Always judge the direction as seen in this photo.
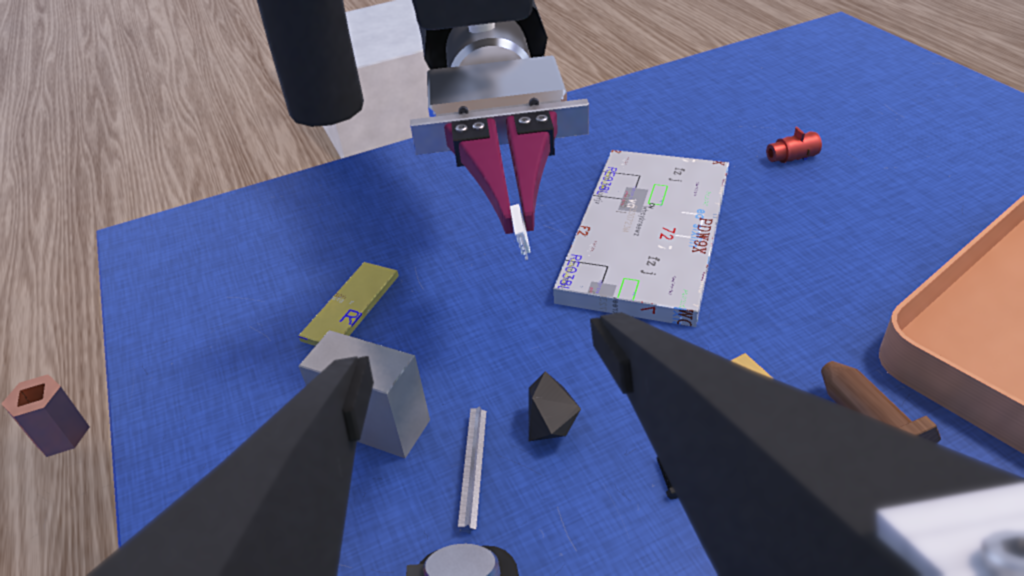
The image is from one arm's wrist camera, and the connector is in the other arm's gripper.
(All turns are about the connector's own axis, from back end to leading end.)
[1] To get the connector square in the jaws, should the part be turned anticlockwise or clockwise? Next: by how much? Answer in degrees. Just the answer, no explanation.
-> 10 degrees clockwise
